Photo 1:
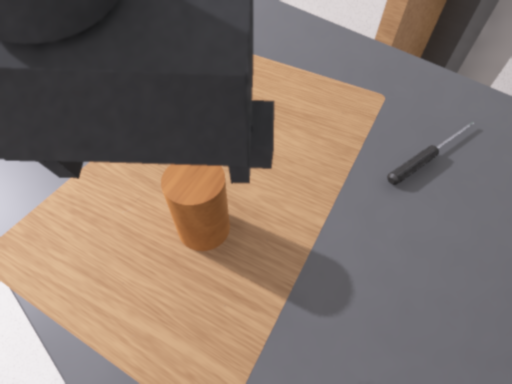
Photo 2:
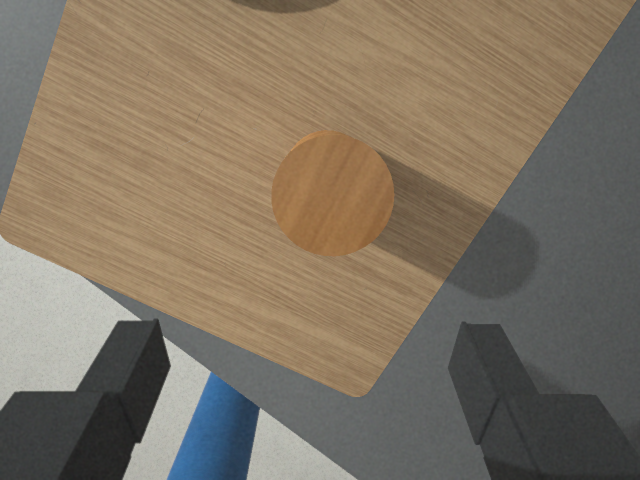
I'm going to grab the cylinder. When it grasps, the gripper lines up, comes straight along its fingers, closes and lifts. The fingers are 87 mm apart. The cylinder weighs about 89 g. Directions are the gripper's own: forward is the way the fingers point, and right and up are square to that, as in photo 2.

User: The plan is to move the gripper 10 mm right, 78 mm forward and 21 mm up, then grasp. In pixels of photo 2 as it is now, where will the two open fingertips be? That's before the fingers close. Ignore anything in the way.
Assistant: (236, 175) and (432, 178)

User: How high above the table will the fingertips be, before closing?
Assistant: 59 mm

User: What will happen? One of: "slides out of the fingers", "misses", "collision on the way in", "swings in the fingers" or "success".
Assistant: success

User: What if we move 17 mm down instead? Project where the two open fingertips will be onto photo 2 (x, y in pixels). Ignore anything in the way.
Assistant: (175, 380) and (442, 382)

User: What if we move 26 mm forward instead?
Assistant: (189, 287) and (432, 290)

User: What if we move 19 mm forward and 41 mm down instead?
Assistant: (201, 379) and (418, 380)

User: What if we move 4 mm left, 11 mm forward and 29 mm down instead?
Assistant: (178, 376) and (417, 378)

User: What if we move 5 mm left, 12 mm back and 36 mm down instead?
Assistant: (159, 448) and (427, 449)

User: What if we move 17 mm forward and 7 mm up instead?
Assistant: (177, 288) and (442, 291)

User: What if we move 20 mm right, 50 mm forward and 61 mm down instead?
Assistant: (262, 354) and (437, 355)
